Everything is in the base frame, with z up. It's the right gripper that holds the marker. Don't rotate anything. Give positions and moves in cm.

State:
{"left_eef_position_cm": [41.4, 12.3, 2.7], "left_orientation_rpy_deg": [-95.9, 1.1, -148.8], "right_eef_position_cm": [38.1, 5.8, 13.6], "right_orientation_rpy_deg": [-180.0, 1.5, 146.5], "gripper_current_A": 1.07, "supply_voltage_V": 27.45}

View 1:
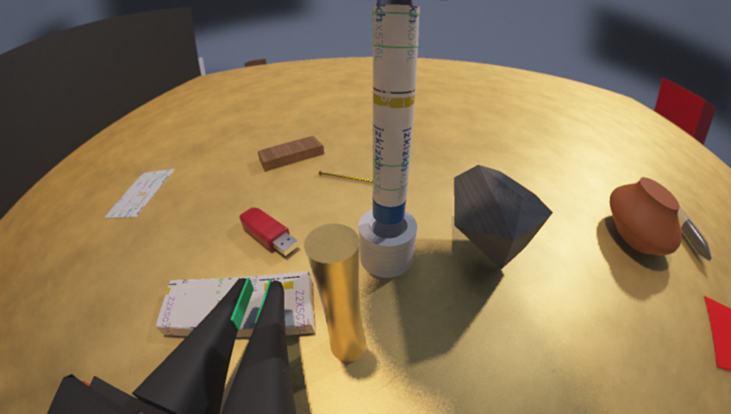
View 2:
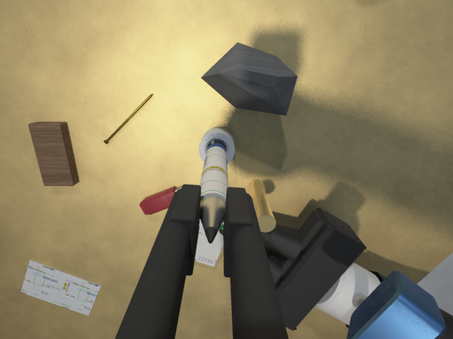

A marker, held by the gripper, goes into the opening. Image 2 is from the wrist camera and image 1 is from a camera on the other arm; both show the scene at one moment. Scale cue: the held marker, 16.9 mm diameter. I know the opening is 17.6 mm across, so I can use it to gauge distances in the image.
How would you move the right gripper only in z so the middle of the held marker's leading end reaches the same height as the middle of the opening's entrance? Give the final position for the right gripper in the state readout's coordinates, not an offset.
[38.1, 5.8, 12.9]
